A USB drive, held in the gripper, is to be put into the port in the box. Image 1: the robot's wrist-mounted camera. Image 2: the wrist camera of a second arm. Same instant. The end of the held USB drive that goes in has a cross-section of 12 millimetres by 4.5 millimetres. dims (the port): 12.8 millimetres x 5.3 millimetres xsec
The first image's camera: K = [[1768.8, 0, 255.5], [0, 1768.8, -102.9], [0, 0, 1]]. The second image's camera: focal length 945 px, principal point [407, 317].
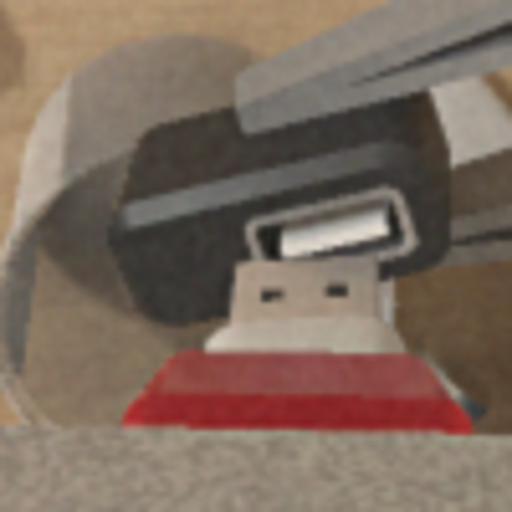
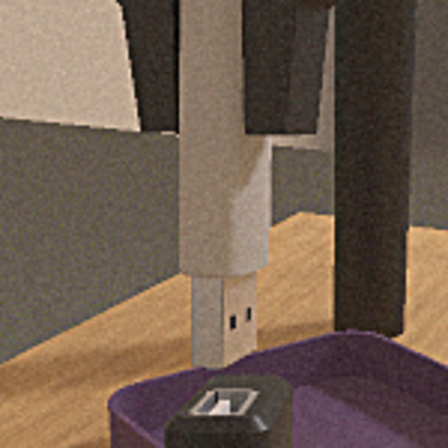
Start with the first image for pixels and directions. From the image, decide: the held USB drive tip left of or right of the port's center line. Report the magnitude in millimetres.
1 mm left
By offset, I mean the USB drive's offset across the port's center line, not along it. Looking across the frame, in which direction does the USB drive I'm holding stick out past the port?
To the left.
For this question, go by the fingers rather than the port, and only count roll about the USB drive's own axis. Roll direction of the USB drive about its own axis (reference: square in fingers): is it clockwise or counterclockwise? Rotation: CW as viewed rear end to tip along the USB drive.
counterclockwise
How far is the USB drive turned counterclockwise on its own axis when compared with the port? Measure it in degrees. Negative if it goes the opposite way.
-13
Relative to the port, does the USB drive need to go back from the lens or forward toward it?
Forward toward the lens, 1 mm.
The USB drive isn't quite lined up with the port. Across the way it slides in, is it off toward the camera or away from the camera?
away
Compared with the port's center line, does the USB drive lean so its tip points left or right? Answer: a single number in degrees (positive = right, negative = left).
-2
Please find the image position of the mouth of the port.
[330, 236]
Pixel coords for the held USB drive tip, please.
[309, 280]
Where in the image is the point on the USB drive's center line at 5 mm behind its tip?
[307, 312]
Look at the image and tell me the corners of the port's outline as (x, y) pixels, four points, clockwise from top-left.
[252, 227], [390, 194], [408, 244], [271, 277]
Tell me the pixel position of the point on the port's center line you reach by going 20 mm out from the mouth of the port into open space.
[314, 376]
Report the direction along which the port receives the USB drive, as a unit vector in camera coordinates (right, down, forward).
[0.10, -0.36, 0.93]
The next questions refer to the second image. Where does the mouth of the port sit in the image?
[225, 402]
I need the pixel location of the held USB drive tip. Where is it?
[224, 358]
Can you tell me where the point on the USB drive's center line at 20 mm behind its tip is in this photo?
[226, 209]
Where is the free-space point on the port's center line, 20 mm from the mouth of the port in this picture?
[224, 252]
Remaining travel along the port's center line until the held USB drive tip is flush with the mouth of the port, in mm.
6 mm
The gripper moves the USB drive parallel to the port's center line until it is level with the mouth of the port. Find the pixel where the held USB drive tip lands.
[225, 399]
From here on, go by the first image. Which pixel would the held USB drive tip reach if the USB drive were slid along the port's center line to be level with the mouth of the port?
[313, 244]
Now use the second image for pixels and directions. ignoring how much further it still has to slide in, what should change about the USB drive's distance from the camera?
make it closer
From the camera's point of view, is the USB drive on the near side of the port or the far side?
The far side.
